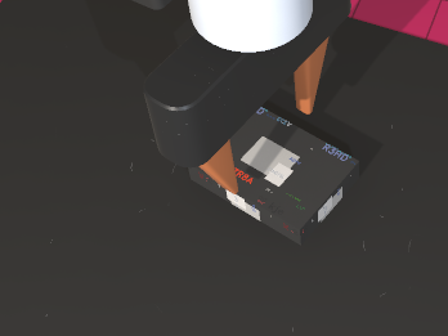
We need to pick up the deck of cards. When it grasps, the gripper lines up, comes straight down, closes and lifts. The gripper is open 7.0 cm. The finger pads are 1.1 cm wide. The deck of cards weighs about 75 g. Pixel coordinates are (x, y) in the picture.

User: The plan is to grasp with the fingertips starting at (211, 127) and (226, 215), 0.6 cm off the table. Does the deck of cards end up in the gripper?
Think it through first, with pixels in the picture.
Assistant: Way in: clear.
The fingers overlap it by 1.1 cm from their tips.
They meet a corner or a slope.
That's too steep for friction to hold.
Answer: No
